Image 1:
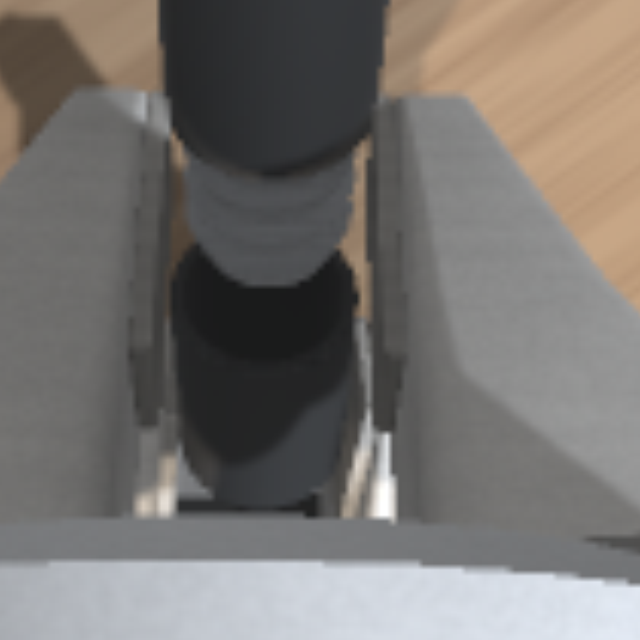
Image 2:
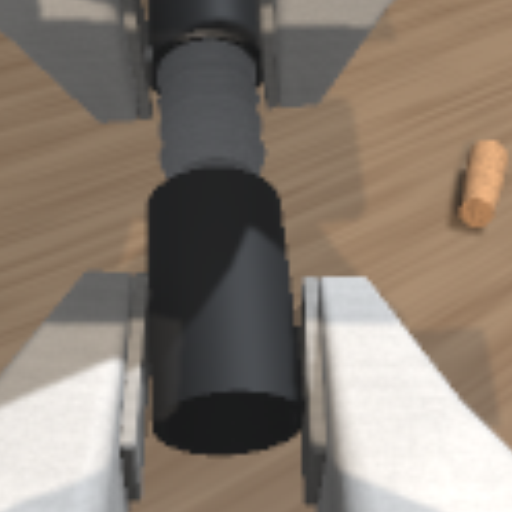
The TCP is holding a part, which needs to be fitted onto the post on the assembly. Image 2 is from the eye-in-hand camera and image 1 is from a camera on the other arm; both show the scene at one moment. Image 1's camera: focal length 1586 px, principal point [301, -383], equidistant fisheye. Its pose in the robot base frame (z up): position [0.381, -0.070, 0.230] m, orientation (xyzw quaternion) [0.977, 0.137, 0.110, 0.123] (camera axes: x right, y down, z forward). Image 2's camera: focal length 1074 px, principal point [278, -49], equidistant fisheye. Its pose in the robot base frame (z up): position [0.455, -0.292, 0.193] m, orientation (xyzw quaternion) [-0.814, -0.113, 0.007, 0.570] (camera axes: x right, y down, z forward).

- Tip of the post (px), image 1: [268, 235]
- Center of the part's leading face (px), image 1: [264, 292]
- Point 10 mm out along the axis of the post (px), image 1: [267, 286]
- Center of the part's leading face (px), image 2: [213, 207]
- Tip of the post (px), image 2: [214, 184]
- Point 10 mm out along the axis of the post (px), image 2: [218, 238]
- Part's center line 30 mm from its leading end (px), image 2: [227, 394]
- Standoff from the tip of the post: 6.5 mm
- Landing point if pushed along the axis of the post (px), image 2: [210, 172]
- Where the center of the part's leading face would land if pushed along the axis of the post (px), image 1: [264, 259]
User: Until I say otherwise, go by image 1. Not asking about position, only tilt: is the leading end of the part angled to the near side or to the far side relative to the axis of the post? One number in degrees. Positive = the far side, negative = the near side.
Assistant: 0.0
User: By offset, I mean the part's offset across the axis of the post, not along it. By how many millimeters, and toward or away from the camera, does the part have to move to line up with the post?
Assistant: 3.0 mm away from the camera.
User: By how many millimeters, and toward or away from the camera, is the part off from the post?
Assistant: 3.0 mm toward the camera.
